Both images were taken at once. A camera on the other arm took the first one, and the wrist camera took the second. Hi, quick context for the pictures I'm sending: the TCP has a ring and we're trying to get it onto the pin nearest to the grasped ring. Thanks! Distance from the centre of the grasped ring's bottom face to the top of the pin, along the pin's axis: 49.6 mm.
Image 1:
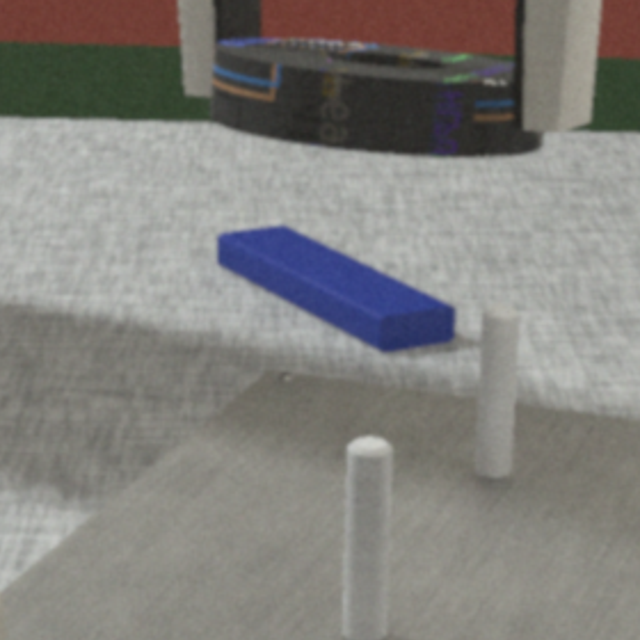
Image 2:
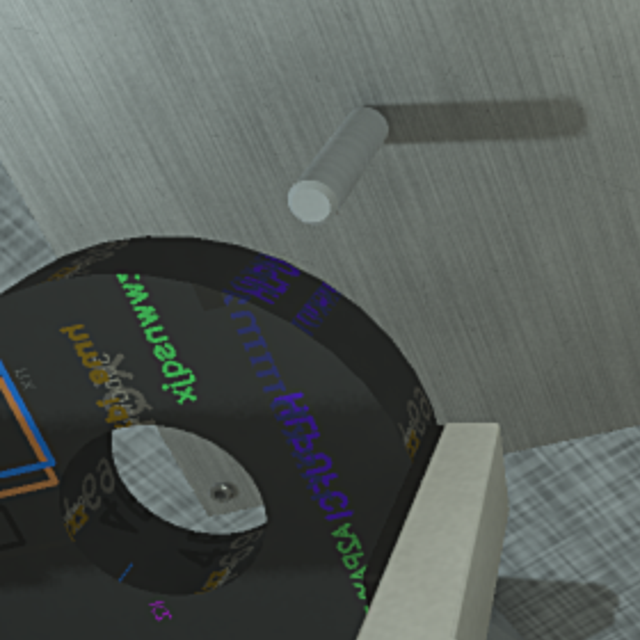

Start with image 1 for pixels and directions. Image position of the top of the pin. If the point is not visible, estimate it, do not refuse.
(370, 442)

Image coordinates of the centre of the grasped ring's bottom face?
(376, 131)

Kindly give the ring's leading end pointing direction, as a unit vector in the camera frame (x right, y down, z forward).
[-0.09, 0.97, 0.21]

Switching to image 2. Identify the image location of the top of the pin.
(311, 205)

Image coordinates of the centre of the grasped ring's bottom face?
(207, 456)

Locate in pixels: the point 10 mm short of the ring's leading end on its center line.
(164, 512)

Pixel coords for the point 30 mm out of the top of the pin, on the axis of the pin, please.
(235, 312)

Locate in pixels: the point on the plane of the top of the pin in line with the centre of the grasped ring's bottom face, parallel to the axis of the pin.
(338, 242)

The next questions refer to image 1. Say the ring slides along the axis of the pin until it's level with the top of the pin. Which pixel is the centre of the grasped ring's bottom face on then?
(366, 457)

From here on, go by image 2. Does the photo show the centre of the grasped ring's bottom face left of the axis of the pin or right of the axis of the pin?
right

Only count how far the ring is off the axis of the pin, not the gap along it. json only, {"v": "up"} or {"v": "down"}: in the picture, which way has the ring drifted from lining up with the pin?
{"v": "down"}

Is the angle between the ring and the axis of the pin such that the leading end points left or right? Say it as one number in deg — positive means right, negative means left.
0

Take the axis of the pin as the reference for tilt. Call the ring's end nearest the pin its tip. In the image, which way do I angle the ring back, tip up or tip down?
Tip up

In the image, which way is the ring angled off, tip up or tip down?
Tip down
